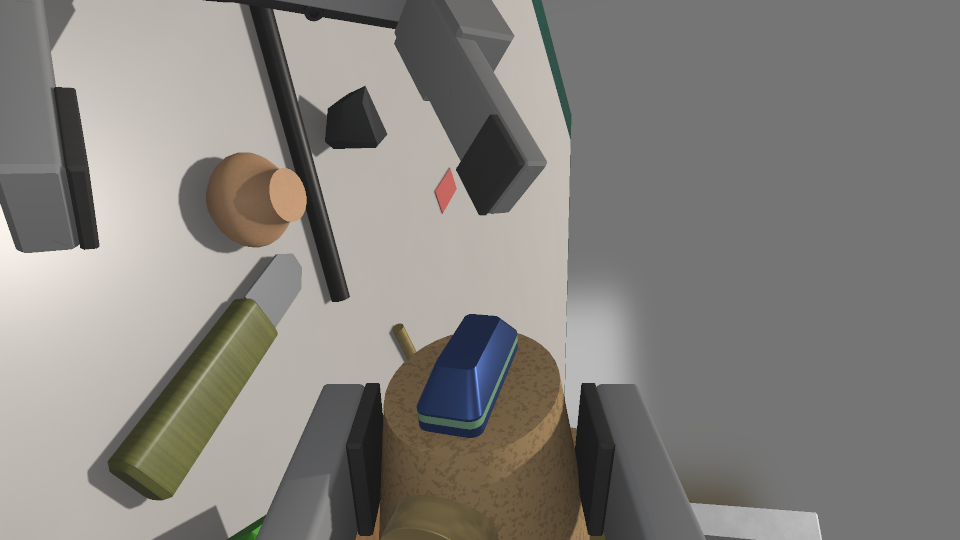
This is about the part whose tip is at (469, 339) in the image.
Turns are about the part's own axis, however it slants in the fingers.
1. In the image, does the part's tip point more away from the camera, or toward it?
toward

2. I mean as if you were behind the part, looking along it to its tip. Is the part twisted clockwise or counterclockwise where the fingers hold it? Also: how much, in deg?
counterclockwise, 16°

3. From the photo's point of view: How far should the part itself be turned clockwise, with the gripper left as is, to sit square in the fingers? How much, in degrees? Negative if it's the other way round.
-16

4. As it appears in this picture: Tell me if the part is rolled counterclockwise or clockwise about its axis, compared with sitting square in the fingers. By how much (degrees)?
clockwise, 16°
